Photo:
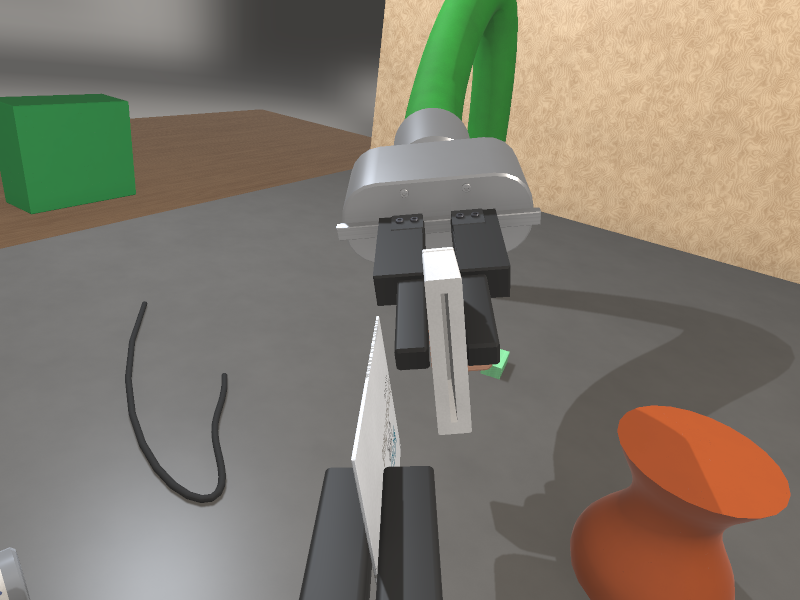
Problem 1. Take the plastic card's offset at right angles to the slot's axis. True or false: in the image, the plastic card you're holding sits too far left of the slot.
True
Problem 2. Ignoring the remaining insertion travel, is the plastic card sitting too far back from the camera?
Yes.
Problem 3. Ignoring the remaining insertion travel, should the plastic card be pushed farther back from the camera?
No.
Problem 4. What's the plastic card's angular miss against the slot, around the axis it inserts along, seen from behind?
2.4 degrees counterclockwise
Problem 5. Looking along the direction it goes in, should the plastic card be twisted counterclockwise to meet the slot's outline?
No.
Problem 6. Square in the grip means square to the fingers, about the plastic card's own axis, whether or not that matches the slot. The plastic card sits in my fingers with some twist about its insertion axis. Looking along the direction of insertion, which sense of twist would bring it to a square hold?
Clockwise
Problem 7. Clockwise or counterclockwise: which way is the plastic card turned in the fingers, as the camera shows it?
counterclockwise
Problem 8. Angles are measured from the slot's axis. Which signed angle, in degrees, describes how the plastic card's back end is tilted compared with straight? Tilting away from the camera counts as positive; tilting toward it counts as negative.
-2.5°
